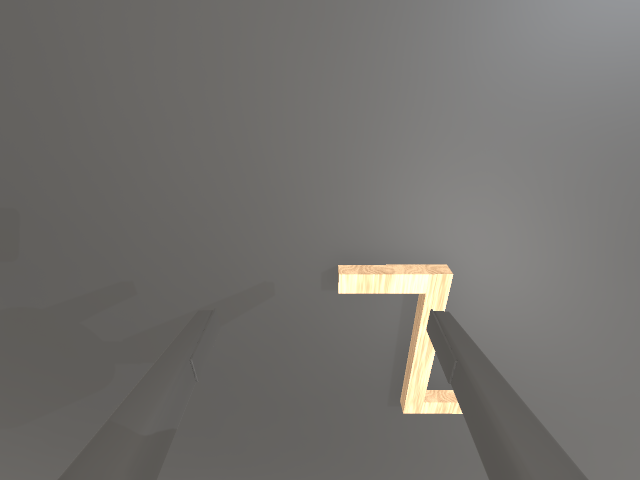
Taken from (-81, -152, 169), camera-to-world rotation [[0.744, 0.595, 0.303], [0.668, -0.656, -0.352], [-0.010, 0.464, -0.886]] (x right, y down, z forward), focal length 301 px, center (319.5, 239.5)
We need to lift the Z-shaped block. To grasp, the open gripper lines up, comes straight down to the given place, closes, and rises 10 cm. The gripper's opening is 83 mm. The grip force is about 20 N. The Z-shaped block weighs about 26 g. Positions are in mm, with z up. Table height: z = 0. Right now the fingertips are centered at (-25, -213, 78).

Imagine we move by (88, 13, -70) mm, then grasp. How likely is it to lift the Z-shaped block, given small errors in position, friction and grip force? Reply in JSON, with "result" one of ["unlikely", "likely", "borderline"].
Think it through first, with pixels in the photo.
Open fingertips: (370, 302) and (493, 303)
Their height above the table: 8 mm
Way in: clear.
The fingers overlap it by 4 mm from their tips.
Width at the pads: 14 mm
Once gripped, the pads press on it head-on.
Weight: about 26 g
Center of mass: (422, 348), 45 mm horizontally from the middle of where it's gripped
The pads can hold that.
Answer: {"result": "likely"}

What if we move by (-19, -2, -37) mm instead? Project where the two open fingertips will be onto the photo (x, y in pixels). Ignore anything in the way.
(206, 247) and (376, 247)

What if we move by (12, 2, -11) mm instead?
(251, 312) and (440, 312)

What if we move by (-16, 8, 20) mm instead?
(170, 320) and (435, 321)
